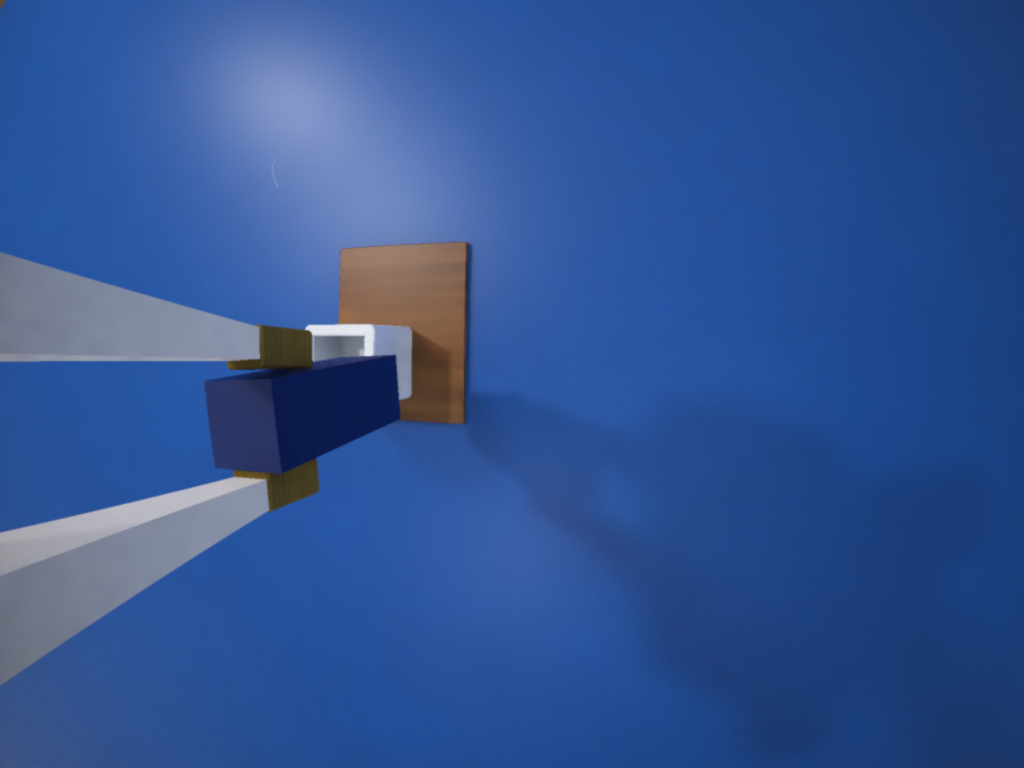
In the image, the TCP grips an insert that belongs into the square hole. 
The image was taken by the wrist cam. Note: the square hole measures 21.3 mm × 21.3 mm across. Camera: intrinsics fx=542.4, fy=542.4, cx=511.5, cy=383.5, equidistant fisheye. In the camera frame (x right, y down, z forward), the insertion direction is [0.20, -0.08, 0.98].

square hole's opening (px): (338, 365)
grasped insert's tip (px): (369, 387)
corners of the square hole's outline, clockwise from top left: (313, 335), (364, 335), (364, 396), (313, 393)
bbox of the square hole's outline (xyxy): [313, 335, 364, 396]
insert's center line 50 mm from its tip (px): (274, 415)
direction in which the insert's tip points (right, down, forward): [0.22, -0.13, 0.97]
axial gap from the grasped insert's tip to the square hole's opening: 16.3 mm
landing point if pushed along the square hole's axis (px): (390, 383)
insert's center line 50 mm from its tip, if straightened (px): (276, 405)
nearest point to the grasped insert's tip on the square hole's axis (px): (313, 367)
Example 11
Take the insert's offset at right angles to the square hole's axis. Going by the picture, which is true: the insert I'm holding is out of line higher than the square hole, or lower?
lower
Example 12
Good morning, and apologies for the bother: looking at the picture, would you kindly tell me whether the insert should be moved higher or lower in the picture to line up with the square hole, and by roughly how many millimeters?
Higher, by 8.8 mm
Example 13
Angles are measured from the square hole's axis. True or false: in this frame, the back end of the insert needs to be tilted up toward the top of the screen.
True
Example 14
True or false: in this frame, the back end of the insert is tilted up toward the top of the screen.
False
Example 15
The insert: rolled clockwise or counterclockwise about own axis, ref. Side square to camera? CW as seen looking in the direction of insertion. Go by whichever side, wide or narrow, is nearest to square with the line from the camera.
clockwise
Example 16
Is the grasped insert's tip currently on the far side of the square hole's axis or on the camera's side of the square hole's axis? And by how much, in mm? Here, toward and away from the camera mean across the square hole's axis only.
camera's side, 20.1 mm
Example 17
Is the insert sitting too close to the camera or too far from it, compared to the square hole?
Too close
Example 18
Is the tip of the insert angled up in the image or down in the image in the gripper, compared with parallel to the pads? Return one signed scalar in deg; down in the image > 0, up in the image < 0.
-6
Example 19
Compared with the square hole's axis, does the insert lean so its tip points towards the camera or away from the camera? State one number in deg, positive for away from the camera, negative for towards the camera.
-1
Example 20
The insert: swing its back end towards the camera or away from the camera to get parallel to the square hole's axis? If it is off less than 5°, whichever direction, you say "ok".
ok
